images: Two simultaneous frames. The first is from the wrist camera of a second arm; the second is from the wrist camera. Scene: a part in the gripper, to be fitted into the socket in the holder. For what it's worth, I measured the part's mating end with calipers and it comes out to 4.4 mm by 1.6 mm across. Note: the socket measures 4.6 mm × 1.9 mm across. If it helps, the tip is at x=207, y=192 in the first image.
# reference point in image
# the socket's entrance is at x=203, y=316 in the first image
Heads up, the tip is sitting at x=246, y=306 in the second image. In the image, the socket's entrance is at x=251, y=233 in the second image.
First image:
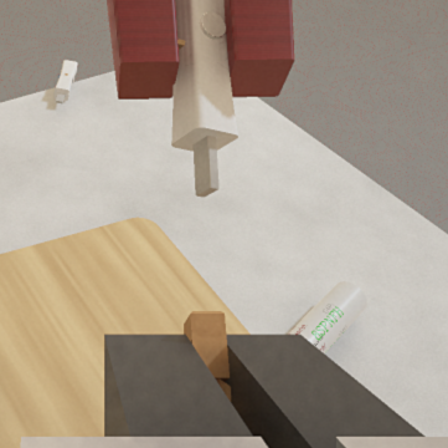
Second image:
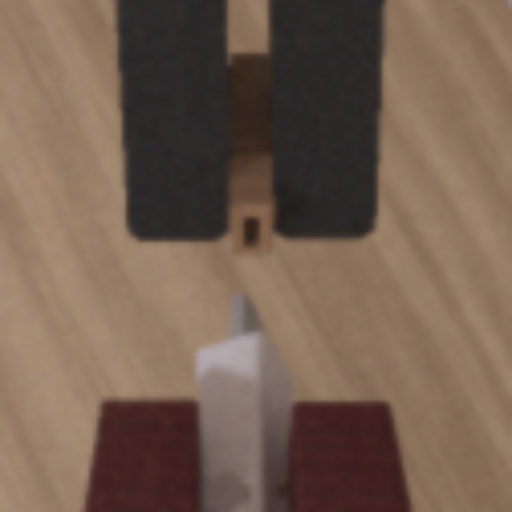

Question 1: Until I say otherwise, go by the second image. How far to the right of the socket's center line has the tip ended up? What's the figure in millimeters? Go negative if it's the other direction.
-1
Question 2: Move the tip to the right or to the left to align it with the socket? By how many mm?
1 mm right
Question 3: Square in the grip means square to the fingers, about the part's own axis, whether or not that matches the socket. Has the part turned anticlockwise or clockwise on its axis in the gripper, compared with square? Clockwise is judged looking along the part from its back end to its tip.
anticlockwise
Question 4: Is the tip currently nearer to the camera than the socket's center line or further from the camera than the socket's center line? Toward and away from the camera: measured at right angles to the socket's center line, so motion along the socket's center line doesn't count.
nearer
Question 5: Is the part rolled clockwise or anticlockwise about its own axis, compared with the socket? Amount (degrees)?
Unclear from this view: probably between 1 degree anticlockwise and 36 degrees anticlockwise. I'd look again from closer, or from another side.
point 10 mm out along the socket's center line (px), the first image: x=199, y=253
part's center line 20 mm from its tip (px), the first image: x=201, y=78
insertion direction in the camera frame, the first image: [0.00, 0.92, -0.40]
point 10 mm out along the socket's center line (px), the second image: x=253, y=292
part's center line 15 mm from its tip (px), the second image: x=245, y=414
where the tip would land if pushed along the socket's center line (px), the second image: x=244, y=194
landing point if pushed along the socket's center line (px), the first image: x=215, y=307
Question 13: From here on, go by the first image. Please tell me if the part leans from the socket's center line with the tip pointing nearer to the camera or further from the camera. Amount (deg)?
1 degree nearer
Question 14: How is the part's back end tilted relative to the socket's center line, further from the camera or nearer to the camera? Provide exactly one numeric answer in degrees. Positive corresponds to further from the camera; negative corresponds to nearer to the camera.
1
